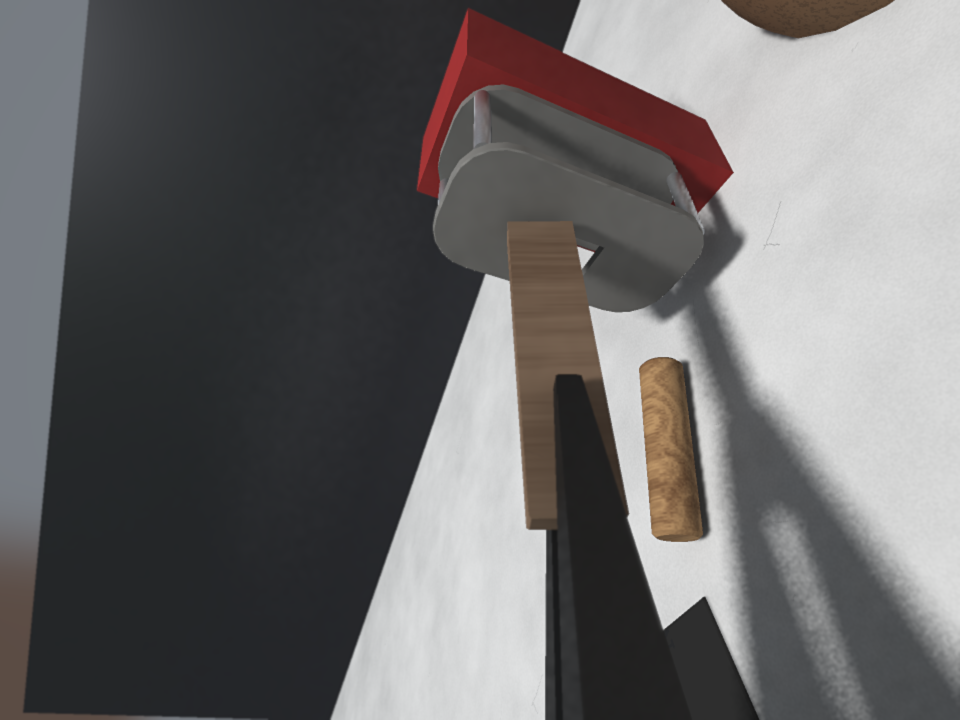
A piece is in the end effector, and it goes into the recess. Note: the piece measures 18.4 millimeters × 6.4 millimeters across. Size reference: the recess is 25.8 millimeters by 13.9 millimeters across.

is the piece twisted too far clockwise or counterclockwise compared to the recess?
counterclockwise

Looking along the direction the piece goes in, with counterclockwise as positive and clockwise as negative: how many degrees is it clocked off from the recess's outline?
22°

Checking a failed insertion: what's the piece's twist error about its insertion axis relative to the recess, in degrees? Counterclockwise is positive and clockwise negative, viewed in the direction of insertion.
22°

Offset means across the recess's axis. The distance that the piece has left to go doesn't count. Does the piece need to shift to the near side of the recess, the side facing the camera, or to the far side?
far

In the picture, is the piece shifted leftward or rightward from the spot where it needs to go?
It's shifted leftward.

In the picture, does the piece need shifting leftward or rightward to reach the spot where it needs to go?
It needs shifting rightward.

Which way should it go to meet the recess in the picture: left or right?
Right
